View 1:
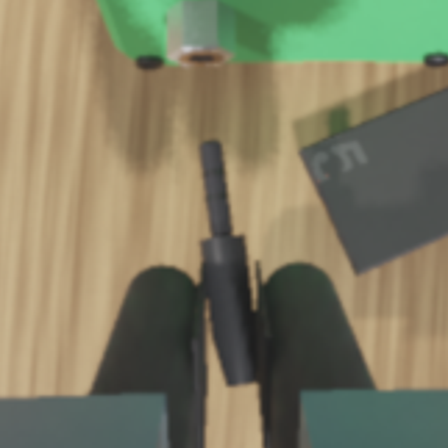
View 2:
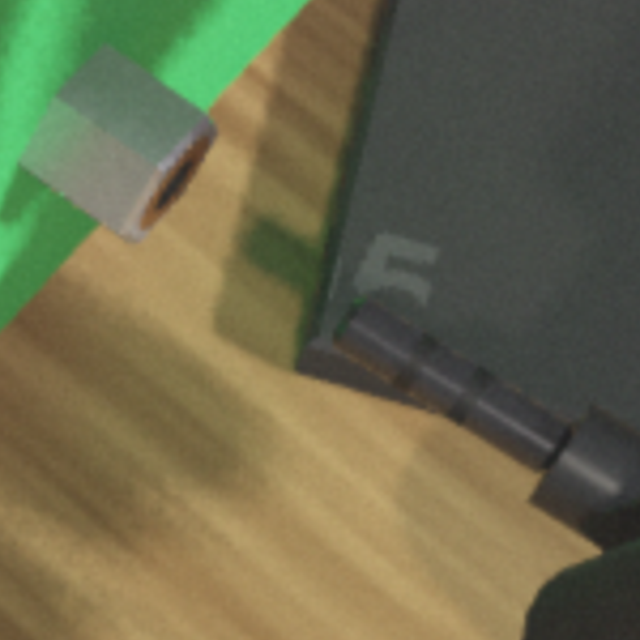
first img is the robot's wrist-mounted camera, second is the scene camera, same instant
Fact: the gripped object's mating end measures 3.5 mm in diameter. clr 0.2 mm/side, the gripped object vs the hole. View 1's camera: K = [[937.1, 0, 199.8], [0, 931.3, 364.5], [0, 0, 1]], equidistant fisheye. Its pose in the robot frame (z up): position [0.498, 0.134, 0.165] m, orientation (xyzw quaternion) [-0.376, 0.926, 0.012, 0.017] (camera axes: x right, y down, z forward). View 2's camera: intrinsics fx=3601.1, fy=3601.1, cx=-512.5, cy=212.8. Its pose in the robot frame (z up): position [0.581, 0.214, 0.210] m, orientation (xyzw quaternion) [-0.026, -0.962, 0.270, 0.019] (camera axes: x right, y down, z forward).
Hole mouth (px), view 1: (201, 58)
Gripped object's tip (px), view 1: (209, 141)
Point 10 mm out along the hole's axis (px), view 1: (202, 125)
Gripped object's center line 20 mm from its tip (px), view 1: (227, 279)
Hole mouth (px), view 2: (174, 183)
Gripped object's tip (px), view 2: (343, 317)
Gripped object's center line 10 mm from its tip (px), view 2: (497, 413)
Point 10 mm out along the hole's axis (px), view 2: (318, 284)
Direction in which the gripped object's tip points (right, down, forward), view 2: [-0.81, -0.54, 0.23]
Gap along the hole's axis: 11.8 mm
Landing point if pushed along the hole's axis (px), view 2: (174, 198)
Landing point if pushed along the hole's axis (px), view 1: (207, 63)
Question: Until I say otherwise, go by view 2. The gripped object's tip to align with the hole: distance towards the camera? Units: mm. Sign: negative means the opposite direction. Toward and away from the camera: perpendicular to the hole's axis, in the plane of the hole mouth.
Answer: +2.7
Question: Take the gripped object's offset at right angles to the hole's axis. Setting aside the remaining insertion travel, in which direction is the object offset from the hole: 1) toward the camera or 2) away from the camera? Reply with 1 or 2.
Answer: 2
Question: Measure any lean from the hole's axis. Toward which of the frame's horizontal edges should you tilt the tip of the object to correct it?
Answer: Toward the top edge
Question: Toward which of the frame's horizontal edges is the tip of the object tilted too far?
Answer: Toward the bottom edge
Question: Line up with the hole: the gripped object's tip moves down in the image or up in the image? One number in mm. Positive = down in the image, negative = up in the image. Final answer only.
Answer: -0.7
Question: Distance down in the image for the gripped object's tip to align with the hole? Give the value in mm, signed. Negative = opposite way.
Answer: -0.7
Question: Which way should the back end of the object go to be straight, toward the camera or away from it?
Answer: Toward the camera, by 6°.
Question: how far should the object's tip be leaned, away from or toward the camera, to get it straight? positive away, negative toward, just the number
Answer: +6°
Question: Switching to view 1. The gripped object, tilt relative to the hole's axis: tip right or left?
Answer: Left
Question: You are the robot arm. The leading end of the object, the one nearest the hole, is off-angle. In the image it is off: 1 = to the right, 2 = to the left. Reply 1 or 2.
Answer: 2
